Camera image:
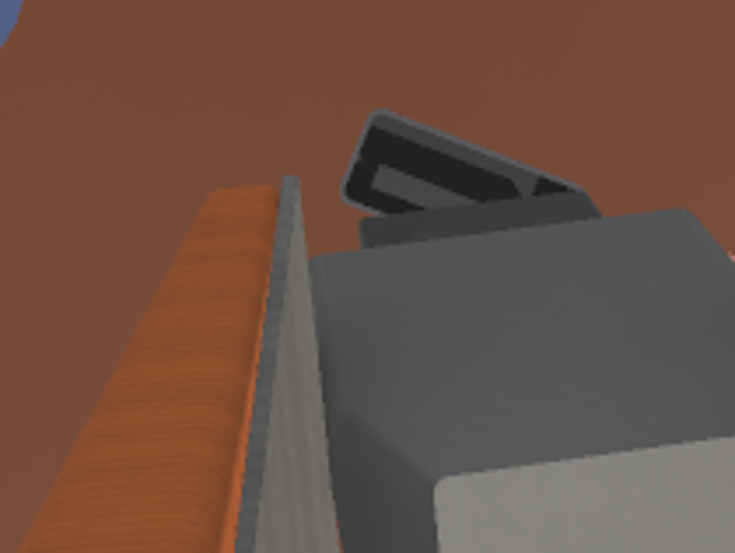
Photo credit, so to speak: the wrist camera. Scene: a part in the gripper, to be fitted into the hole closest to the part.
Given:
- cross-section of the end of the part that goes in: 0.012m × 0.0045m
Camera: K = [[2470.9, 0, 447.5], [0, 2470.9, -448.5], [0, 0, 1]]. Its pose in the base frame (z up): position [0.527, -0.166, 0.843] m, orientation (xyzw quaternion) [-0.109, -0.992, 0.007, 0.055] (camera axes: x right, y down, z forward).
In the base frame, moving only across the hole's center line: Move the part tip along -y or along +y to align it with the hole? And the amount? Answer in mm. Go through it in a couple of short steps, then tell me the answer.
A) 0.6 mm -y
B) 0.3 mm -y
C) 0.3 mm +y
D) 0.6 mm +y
Move right ≈ 0.3 mm, along [-0.98, 0.22, 0.00]
Move down in the image ≈ -0.7 mm, along [0.22, 0.98, 0.00]
y: 0.3 × 0.22 + -0.7 × 0.98 = -0.6 mm
Answer: A
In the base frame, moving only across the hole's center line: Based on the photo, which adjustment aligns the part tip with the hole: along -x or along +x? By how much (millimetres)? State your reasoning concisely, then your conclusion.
Move right ≈ 0.3 mm, along [-0.98, 0.22, 0.00]
Move down in the image ≈ -0.7 mm, along [0.22, 0.98, 0.00]
x: 0.3 × -0.98 + -0.7 × 0.22 = -0.4 mm
Answer: 0.4 mm -x
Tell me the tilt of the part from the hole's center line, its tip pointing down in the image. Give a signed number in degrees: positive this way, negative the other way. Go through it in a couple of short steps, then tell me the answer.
Tip at [476, 246]
30 mm back along its center line: [567, 438]
If it were straight, that would be at [567, 438]
The difference has a component of 0.0 px up in the image
At about 25.47 px/mm, that's 0.0 / 25.47 = 0.0 mm
Its tail end leans asin(0.0 / 30) = 0° that way
Answer: 0
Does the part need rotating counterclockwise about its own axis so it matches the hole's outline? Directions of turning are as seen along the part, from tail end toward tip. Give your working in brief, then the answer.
Across its tip, its midline runs from [361, 261] to [590, 231]
Matched to the hole, that would run from [369, 204] to [582, 287]
So it's rolled about 28° counterclockwise
Answer: no
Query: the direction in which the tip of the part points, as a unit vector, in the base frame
[0.00, 0.00, -1.00]
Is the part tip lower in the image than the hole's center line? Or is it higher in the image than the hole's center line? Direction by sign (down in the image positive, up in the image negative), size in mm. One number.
0.7
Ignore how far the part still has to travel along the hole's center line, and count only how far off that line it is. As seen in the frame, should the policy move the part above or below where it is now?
Above
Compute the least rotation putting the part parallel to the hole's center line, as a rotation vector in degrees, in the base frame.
[0, 0, 0]
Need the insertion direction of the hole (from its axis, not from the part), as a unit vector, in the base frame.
[0.00, 0.00, -1.00]
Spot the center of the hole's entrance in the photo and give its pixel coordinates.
[463, 194]
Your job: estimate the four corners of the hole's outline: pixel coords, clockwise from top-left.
[375, 111], [583, 192], [549, 277], [341, 196]
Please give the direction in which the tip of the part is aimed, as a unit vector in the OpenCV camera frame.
[-0.11, 0.03, 0.99]
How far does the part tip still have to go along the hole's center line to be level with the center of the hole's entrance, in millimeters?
Unclear when looking along the axis: about 5 to 20 mm. A look from the side would settle it.
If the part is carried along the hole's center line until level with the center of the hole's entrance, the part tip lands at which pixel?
[458, 207]
